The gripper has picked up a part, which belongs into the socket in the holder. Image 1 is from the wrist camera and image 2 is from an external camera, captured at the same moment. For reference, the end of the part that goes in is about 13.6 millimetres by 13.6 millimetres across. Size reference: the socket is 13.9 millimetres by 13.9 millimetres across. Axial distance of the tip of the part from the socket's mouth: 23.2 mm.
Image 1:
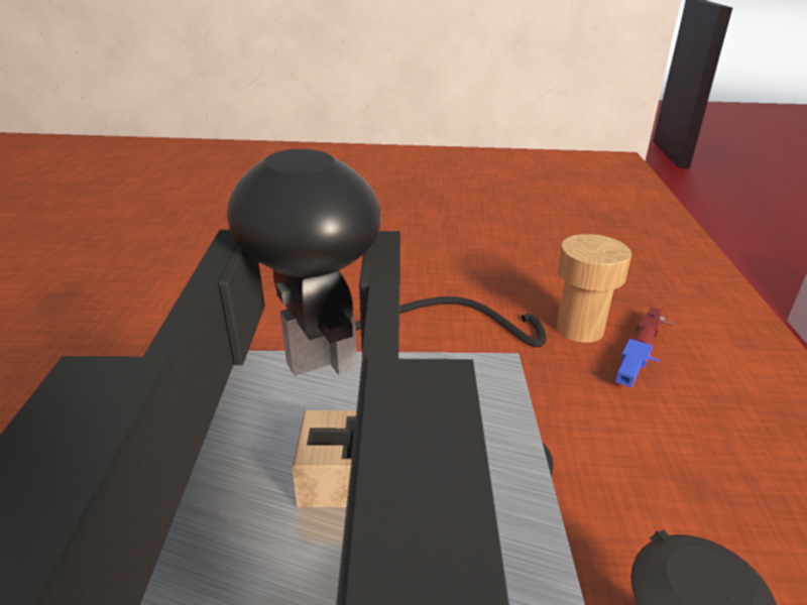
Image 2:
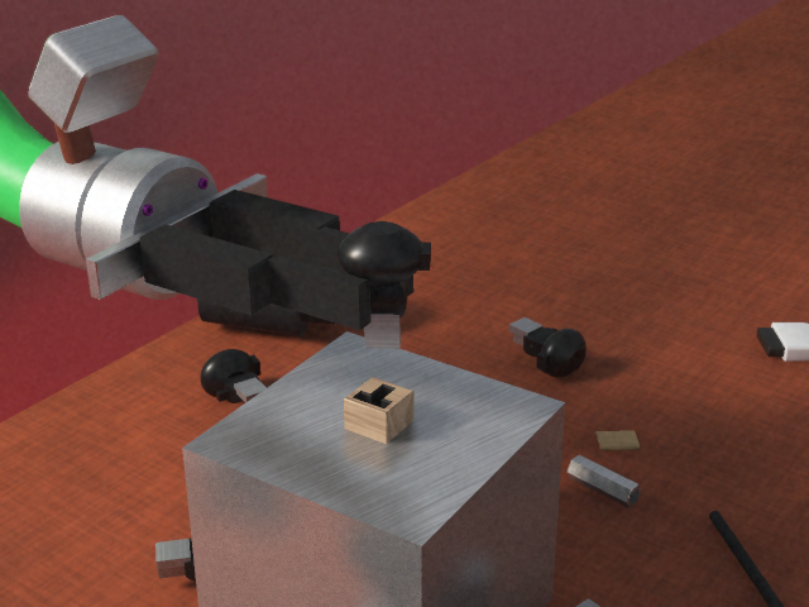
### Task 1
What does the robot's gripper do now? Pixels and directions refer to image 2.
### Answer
Turn the part 29° clockwise, as seen from its upper end. Move the part 2.2 mm left and 2.8 mm to the near side. Then push it straight in.
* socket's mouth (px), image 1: (338, 436)
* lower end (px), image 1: (318, 362)
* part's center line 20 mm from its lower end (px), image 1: (311, 288)
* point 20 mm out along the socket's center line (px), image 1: (334, 373)
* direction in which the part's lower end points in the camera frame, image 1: [-0.01, 0.84, 0.55]
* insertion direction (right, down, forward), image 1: [-0.01, 0.85, 0.53]
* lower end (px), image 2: (383, 340)
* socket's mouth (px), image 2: (378, 394)
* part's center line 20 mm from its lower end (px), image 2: (382, 294)
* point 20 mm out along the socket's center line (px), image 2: (378, 351)
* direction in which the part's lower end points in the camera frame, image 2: [0.02, 0.89, 0.46]
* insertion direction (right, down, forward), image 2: [0.00, 0.88, 0.47]
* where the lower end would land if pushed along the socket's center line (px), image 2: (384, 390)
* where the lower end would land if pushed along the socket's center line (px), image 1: (324, 435)
